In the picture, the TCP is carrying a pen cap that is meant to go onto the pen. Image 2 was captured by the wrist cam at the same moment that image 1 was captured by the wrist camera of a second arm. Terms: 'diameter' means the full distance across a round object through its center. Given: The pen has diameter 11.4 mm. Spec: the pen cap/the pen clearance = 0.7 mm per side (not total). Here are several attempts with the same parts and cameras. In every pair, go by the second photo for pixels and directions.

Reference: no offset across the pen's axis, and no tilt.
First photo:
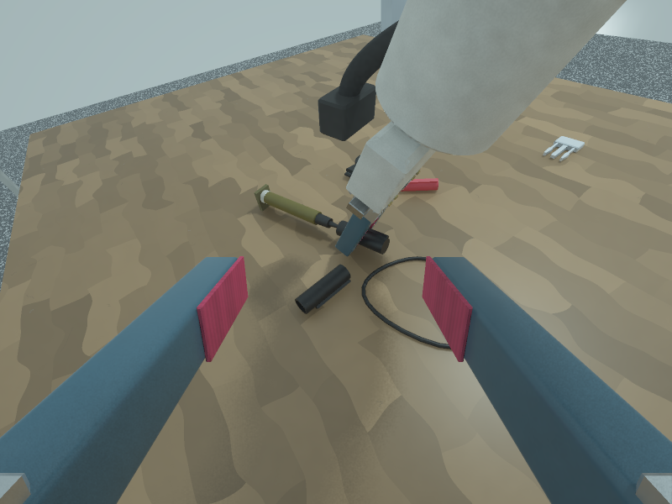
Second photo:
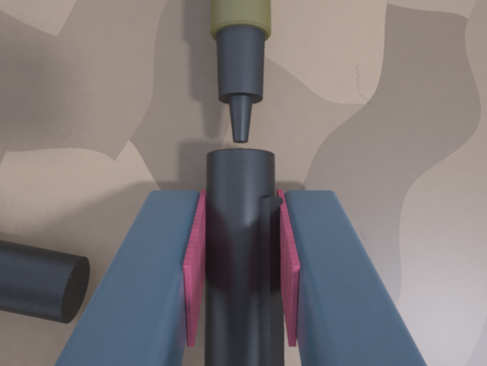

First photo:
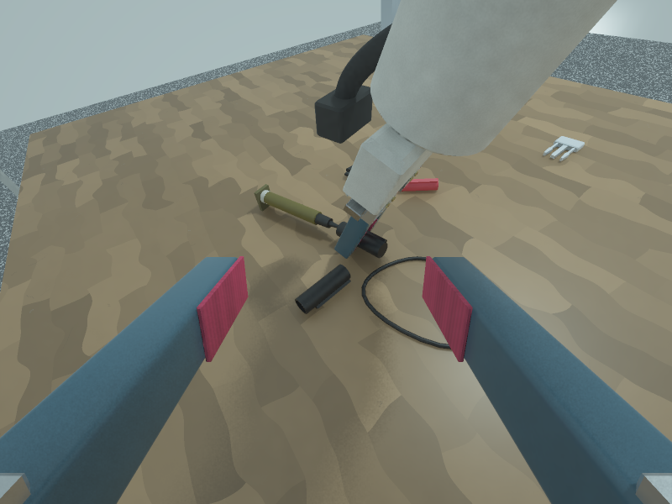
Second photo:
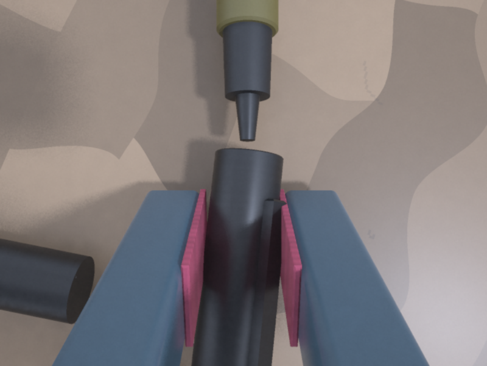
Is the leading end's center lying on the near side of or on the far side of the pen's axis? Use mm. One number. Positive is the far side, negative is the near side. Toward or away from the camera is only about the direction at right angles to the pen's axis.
1.5
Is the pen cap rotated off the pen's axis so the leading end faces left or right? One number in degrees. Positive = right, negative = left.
6
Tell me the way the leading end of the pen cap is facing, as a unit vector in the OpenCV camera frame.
[0.10, -0.99, 0.10]

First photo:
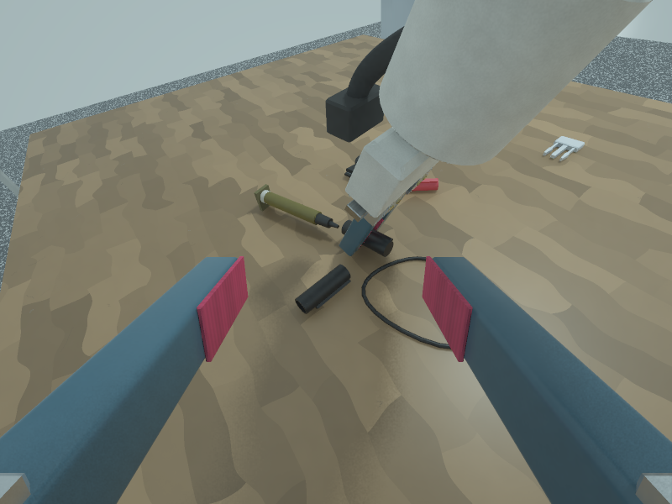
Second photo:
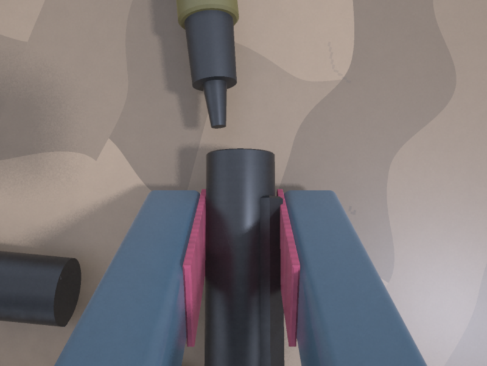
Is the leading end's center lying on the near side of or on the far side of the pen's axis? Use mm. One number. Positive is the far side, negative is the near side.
0.8
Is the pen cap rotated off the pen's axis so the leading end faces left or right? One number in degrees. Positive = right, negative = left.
6
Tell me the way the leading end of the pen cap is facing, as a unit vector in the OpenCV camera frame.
[0.00, -0.99, 0.10]

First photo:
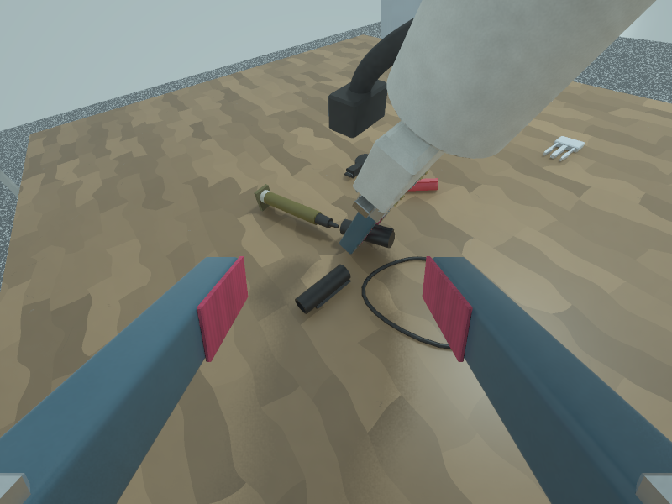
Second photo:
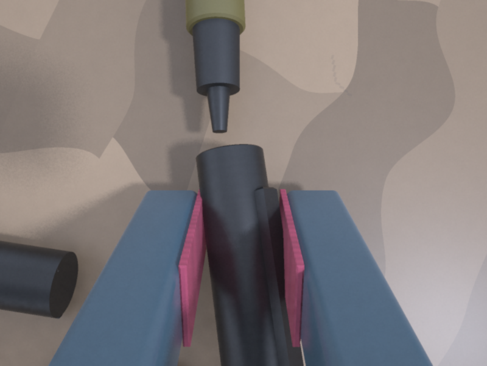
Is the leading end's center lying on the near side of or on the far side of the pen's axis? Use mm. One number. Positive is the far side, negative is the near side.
-1.0
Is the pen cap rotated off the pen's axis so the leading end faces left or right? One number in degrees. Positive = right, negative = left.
-5
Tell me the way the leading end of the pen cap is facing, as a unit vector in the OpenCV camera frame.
[-0.14, -0.97, 0.18]

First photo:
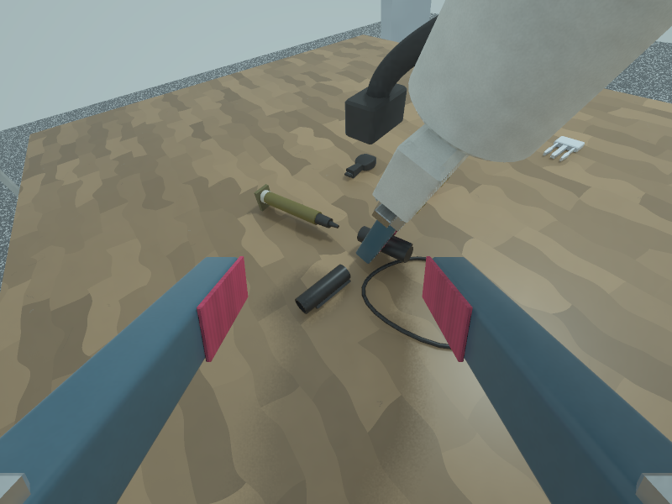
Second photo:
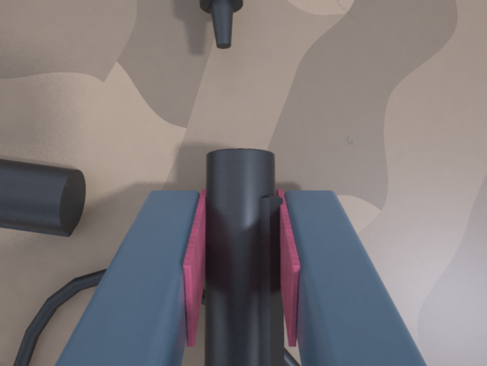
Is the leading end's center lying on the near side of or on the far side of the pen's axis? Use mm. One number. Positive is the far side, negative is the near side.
-1.1
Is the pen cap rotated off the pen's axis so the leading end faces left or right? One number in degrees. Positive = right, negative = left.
3
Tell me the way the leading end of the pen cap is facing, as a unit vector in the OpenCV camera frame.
[0.00, -0.99, 0.10]

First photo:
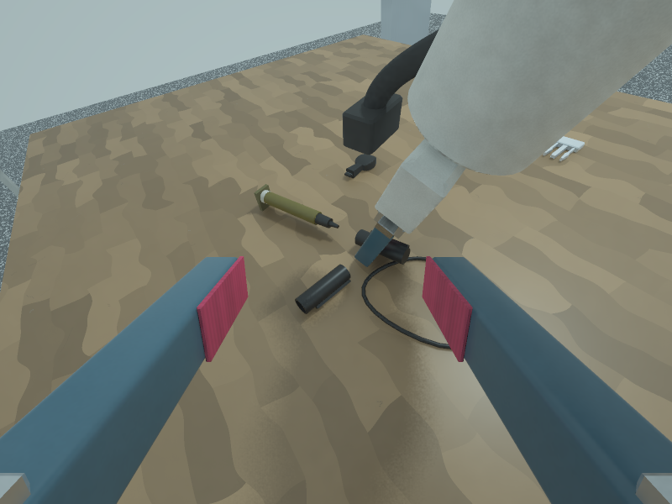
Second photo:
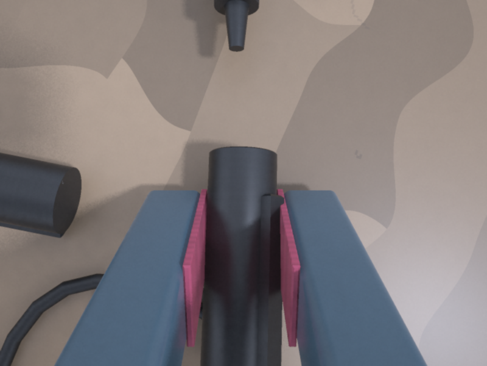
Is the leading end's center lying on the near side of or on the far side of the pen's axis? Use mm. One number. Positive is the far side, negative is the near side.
3.7
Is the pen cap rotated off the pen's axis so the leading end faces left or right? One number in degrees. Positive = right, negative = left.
2
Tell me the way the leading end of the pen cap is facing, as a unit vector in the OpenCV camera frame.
[0.03, -0.99, 0.14]
